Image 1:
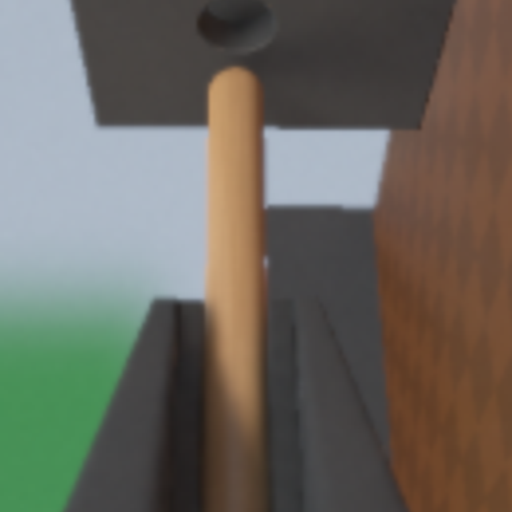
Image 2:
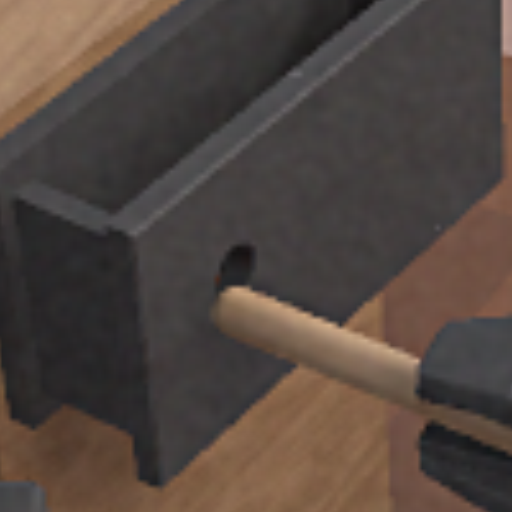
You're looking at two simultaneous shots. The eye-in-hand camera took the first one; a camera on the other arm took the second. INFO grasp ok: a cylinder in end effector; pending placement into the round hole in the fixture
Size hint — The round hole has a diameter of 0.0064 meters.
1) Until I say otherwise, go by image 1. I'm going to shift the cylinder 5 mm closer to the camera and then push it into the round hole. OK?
Not yet. Swing the cylinder's back end 2° farther from the camera, pivoting on its tip. Then make that move, and push it straight in.
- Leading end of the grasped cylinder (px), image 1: (236, 75)
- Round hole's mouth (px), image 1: (237, 25)
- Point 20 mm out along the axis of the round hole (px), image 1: (235, 227)
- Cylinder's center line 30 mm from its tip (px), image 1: (236, 381)
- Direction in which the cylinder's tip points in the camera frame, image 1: [0.00, -0.91, 0.41]
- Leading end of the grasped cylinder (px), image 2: (217, 304)
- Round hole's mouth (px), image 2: (235, 275)
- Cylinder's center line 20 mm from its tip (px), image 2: (387, 374)
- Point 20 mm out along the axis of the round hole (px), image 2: (400, 346)
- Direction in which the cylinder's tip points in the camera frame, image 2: [-0.85, -0.39, 0.35]
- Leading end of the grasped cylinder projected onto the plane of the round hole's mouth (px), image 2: (206, 299)
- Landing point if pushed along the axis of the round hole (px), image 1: (236, 63)
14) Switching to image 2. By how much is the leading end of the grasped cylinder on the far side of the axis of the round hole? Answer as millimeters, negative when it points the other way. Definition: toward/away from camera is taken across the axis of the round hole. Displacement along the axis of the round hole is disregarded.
-3
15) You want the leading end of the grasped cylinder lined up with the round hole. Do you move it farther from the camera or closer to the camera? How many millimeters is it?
Farther, 3 mm
